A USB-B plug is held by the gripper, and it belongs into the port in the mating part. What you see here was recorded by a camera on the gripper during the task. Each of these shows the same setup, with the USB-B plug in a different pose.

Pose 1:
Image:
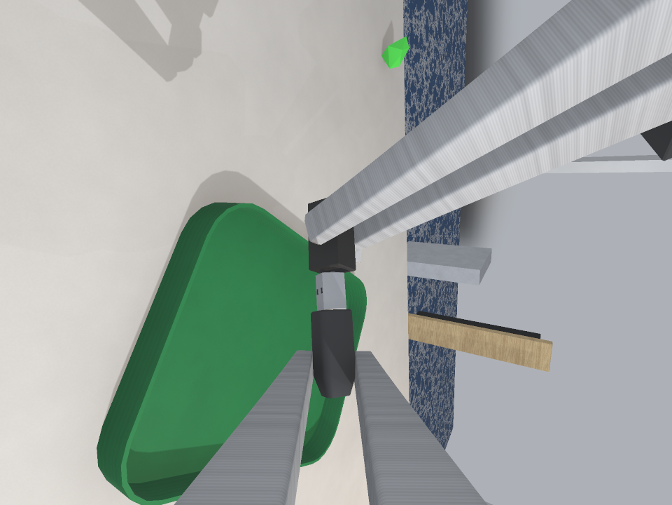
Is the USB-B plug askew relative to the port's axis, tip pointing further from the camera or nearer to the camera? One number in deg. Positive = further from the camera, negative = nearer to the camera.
-5
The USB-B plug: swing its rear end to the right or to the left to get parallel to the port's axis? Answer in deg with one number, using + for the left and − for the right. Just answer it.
2
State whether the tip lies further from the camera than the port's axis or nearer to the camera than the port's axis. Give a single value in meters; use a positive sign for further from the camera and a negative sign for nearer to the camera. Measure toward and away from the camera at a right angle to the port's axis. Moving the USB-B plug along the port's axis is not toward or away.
-0.001
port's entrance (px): (332, 270)
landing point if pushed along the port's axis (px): (328, 270)

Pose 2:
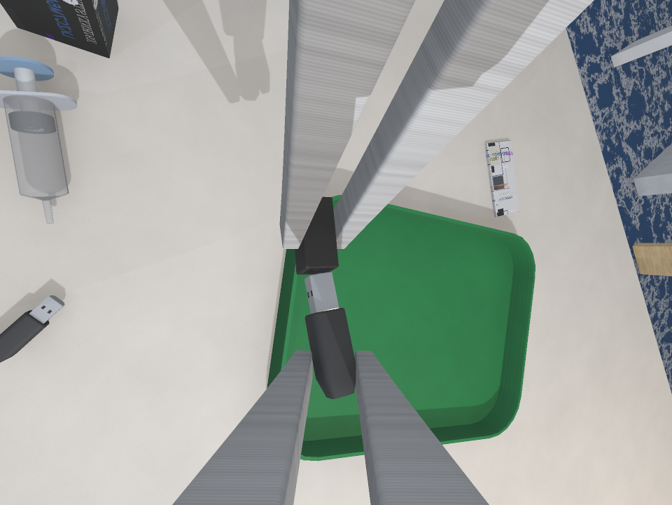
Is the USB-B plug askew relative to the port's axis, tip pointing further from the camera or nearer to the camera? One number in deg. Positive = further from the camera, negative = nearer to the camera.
-2
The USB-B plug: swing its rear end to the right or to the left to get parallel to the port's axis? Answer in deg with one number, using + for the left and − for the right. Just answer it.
6
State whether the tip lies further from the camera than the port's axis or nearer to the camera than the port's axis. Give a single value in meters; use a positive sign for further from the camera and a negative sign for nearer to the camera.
0.000
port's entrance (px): (317, 271)
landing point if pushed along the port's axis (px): (316, 271)

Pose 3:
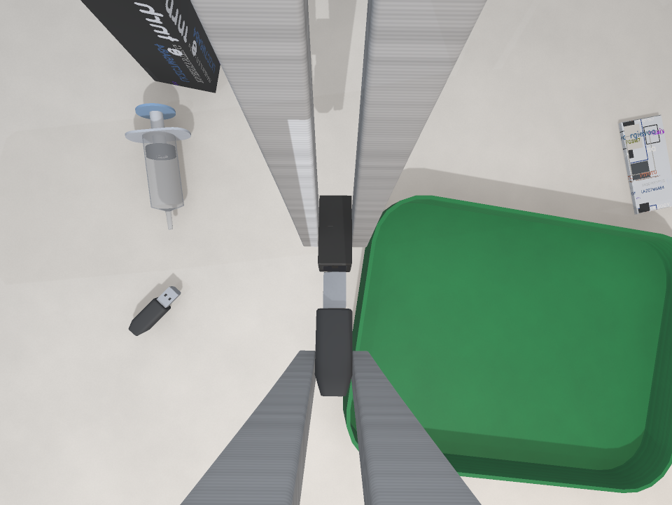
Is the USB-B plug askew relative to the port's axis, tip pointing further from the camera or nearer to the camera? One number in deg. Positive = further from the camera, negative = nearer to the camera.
0
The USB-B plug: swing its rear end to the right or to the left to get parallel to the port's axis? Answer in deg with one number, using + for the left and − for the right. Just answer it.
0
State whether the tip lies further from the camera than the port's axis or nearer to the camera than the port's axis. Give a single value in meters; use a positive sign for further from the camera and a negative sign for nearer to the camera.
0.000
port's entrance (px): (334, 268)
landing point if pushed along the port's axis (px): (334, 268)
